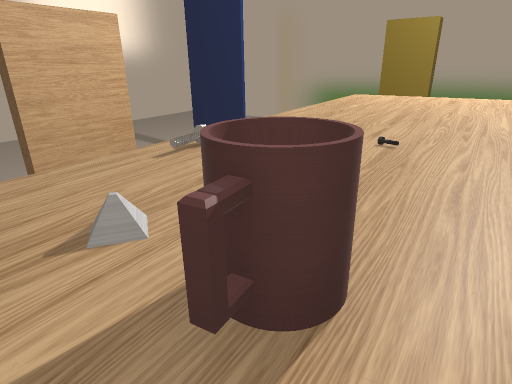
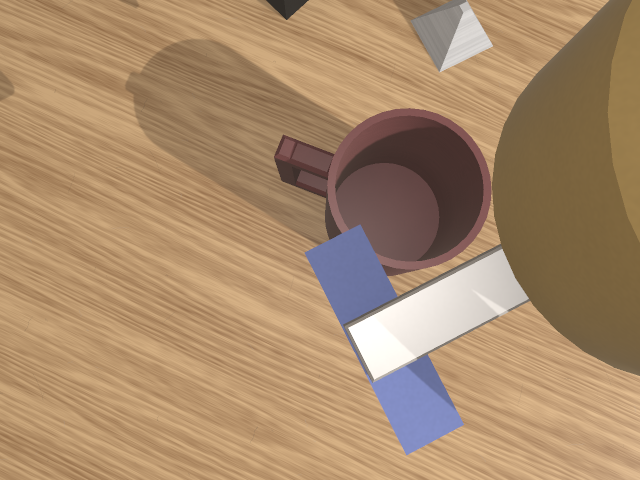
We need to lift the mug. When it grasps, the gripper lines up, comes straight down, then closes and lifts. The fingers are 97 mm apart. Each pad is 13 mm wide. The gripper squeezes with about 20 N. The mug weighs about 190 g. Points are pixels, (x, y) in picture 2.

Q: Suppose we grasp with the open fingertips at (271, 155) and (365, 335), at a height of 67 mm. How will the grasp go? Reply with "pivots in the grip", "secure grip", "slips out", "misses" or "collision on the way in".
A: collision on the way in
